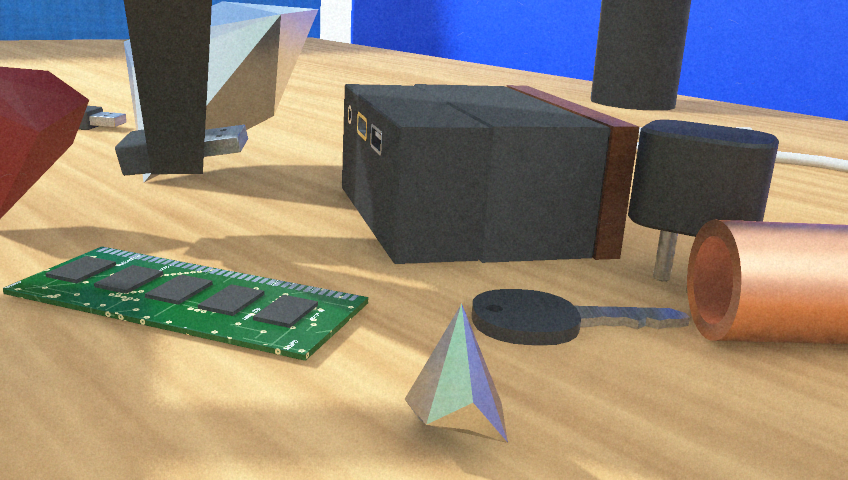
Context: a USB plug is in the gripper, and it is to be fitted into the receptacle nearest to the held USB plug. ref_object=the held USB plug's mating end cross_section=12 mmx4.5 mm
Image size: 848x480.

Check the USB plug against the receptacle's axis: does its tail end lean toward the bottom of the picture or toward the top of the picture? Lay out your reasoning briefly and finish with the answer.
Tip at [243, 138]
30 mm back along its center line: [137, 151]
If it were straight, that would be at [128, 137]
The difference has a component of 14.5 px toward the bottom of the picture
At about 3.69 px/mm, that's 14.5 / 3.69 = 3.9 mm
Its tail end leans asin(3.9 / 30) = 7° that way, so its tip points toward the top of the picture
So: Down
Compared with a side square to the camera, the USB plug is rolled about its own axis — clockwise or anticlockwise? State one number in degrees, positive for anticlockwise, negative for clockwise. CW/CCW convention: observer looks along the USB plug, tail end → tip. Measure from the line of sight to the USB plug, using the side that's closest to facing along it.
-16
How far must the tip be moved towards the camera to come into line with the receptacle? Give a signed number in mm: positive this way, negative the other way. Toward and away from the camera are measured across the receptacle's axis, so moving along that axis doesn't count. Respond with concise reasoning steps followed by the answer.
Tip at [243, 138], receptacle at [376, 139]
Gap along the axis ≈ 38.1 mm
Pushed straight in, it lands at [377, 138]
Its miss has a component of 0.9 px nearer to the camera
Scale that way ≈ 0.76 px/mm
Offset = 0.9 / 0.76 = 1.2 mm
So: -1.2
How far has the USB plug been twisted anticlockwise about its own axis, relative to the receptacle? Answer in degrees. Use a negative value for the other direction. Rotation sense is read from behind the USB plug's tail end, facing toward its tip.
-5
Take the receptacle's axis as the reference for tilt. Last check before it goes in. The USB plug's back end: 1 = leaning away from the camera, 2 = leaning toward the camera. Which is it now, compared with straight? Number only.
1
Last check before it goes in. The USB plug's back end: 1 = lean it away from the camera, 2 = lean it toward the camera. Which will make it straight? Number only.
2
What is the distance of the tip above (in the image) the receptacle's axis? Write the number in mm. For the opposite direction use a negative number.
+0.1
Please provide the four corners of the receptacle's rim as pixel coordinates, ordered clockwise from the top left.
[371, 126], [381, 134], [380, 152], [371, 143]
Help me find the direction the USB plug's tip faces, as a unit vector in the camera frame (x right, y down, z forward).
[0.99, -0.12, -0.03]
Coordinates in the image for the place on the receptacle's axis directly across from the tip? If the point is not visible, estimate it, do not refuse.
[242, 138]
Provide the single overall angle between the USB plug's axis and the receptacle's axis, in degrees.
18 degrees
